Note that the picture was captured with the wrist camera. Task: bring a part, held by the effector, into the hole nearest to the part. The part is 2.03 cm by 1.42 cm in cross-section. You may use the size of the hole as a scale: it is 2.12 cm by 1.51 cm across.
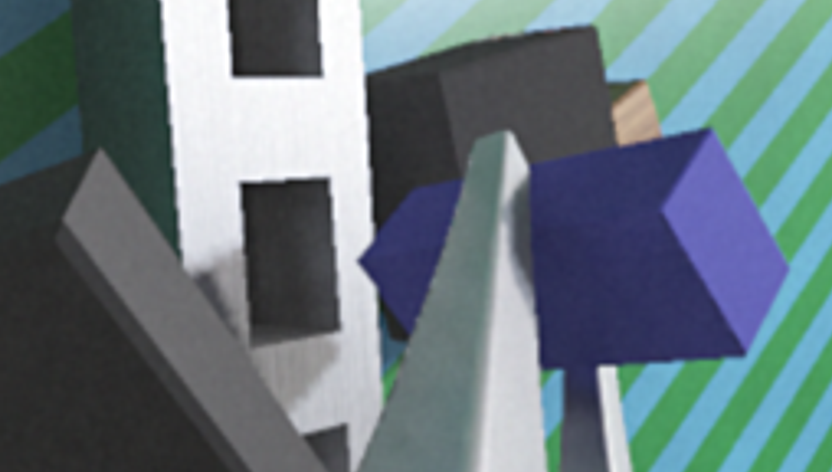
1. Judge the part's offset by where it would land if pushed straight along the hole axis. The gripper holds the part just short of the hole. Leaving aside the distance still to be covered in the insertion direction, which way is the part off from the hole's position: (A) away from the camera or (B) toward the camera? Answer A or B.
A
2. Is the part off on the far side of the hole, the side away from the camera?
Yes
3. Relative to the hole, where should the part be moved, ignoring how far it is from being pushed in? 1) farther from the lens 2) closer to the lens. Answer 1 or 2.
2
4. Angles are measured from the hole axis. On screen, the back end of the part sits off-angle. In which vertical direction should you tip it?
Down
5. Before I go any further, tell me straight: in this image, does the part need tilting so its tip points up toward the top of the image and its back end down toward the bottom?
Yes
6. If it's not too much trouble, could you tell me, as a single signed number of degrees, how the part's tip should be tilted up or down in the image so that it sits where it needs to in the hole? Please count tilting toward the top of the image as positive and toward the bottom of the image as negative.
+8°
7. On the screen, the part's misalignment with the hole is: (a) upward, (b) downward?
(b) downward
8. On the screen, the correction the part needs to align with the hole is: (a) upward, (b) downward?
(a) upward
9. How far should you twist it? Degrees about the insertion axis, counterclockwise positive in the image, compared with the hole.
-35
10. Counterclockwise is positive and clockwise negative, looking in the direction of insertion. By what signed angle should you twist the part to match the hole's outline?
-35°
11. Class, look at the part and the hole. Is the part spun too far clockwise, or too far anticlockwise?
anticlockwise
